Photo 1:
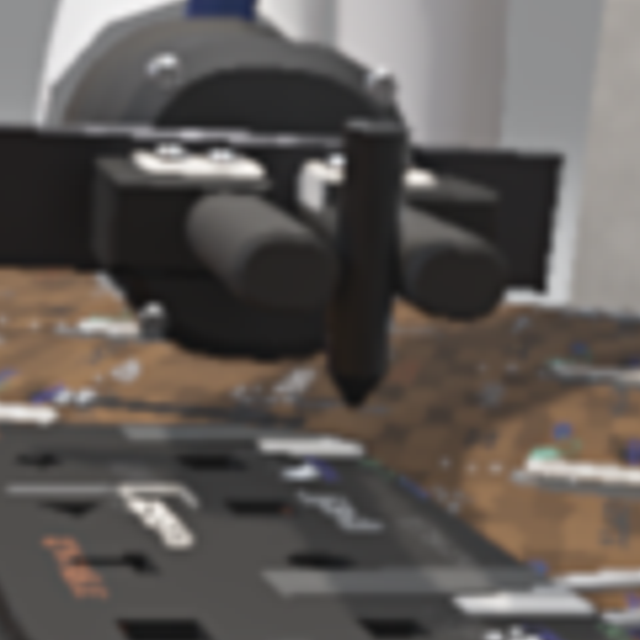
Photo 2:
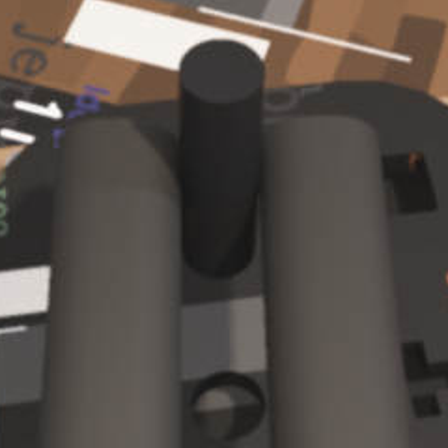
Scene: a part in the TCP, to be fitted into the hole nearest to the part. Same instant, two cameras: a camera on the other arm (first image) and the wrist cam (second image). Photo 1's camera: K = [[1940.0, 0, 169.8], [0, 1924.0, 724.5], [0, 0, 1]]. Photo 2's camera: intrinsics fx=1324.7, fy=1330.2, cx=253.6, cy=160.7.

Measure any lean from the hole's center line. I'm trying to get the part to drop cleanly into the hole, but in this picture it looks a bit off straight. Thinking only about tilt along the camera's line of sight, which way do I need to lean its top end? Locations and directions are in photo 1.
Away from the camera
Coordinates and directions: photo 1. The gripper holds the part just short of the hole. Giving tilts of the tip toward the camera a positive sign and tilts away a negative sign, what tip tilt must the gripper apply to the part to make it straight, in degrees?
+2°
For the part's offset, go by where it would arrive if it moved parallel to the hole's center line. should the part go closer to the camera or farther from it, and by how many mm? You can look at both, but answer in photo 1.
farther from the camera, 5.6 mm
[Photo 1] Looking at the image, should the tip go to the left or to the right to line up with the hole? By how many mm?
Left, 2.3 mm
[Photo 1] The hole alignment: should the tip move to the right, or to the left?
Left
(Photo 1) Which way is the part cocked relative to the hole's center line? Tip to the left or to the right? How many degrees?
0 degrees
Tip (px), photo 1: [353, 408]
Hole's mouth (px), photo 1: [320, 561]
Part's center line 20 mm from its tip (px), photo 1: [367, 244]
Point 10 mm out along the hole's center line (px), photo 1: [327, 487]
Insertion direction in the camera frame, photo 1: [-0.06, 0.94, 0.34]
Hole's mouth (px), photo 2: [228, 404]
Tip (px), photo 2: [217, 272]
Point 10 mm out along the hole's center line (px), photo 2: [228, 367]
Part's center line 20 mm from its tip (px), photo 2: [219, 161]
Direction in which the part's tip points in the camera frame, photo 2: [-0.03, 0.62, 0.79]
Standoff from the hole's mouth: 21.5 mm
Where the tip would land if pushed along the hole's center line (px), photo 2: [218, 361]
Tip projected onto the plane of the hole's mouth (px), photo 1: [337, 574]
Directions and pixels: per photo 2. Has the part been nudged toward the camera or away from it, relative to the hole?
Away from it
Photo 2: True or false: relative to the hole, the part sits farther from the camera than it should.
True
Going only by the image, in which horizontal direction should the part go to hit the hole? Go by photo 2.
Rightward
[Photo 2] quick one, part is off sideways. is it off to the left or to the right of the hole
to the left
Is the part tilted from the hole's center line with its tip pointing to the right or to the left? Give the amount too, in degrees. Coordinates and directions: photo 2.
Left, 1 degree
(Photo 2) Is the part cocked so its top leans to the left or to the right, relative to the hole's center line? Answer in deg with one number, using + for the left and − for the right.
-1
